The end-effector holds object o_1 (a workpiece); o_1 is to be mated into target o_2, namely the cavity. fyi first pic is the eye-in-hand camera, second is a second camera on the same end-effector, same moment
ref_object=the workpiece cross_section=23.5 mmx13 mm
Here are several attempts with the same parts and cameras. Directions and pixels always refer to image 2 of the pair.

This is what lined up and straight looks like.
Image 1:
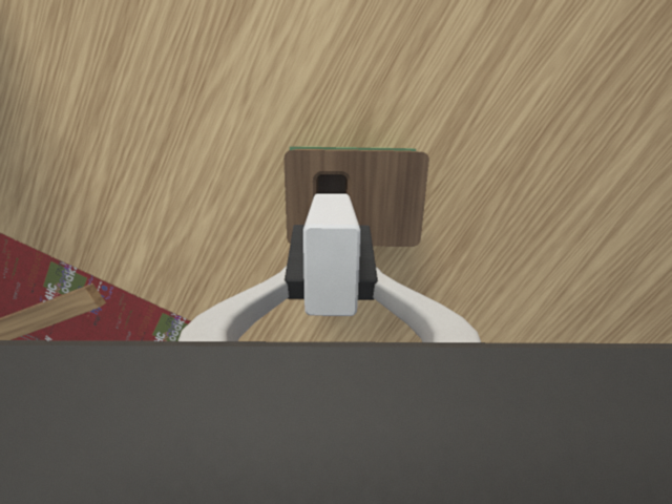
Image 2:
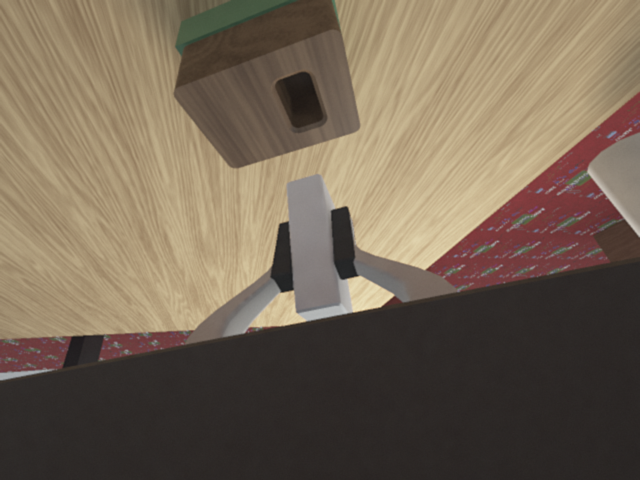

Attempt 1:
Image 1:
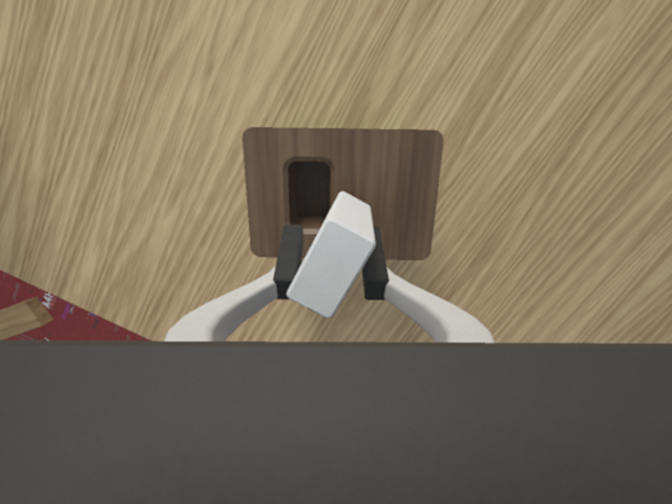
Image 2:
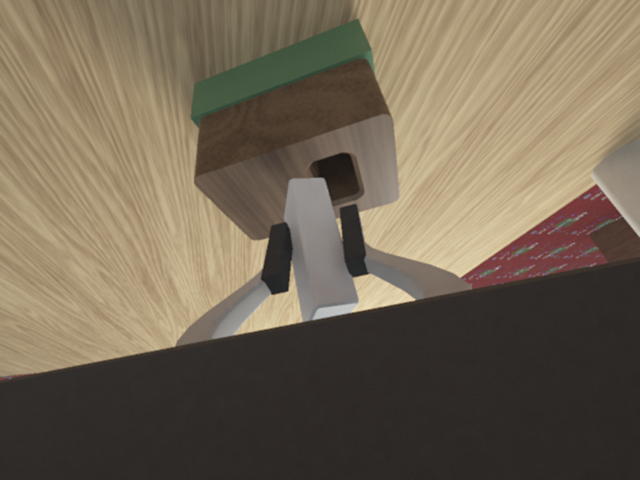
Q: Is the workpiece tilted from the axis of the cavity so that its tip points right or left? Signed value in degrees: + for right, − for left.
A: -3
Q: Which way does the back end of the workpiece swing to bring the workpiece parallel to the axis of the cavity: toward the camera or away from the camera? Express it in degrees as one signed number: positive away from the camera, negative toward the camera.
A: 0
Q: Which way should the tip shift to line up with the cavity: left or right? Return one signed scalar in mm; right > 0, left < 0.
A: +14.5

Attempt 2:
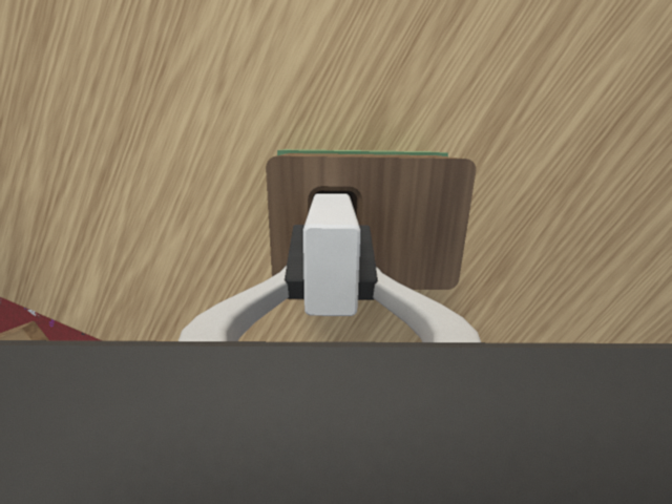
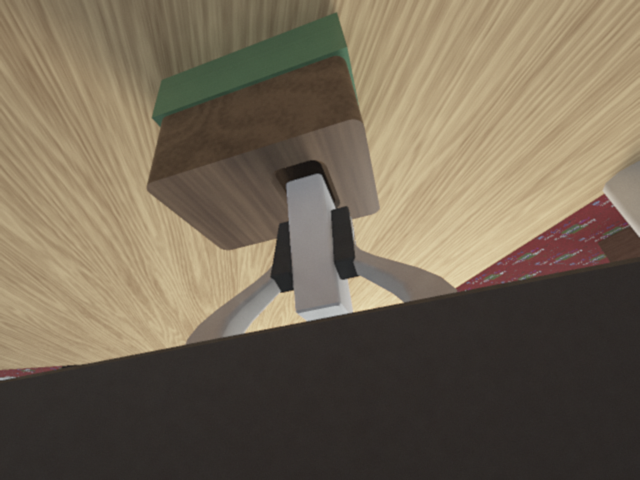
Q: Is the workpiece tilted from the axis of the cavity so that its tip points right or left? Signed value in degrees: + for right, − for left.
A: 0
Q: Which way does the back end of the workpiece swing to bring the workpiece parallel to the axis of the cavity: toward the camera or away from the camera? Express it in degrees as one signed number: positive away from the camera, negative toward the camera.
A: 0
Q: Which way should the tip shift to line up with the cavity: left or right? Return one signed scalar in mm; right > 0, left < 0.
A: -1.5

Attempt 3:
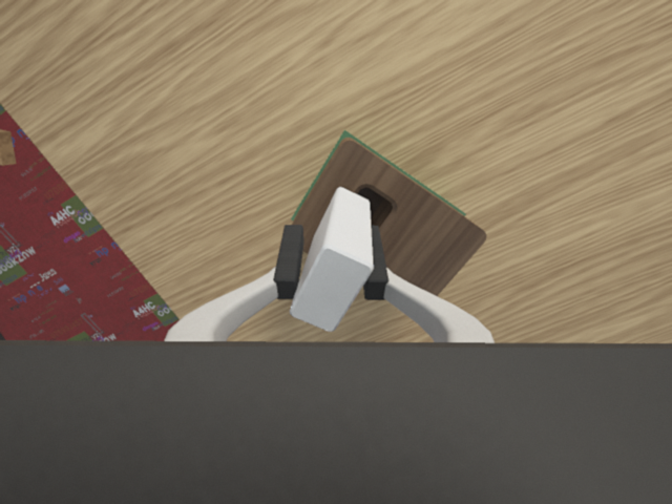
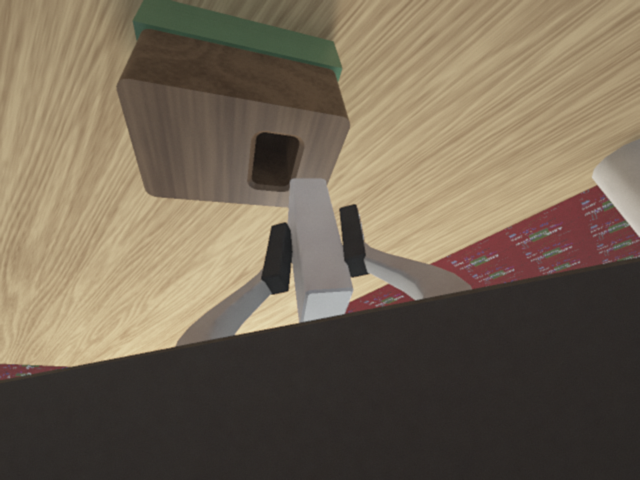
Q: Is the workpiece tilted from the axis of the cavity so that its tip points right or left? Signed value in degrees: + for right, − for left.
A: -1
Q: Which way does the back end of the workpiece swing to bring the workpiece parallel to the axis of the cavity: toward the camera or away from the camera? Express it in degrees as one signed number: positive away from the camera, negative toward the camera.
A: +6
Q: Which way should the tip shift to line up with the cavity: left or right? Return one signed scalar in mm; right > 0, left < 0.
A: -10.8
